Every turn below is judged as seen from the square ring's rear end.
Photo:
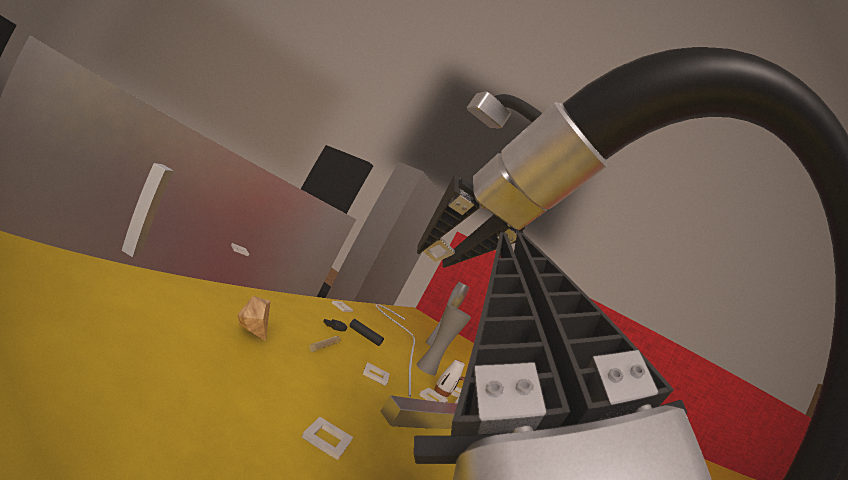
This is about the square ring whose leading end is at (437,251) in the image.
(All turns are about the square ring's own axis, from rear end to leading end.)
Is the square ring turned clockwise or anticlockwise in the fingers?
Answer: Anticlockwise
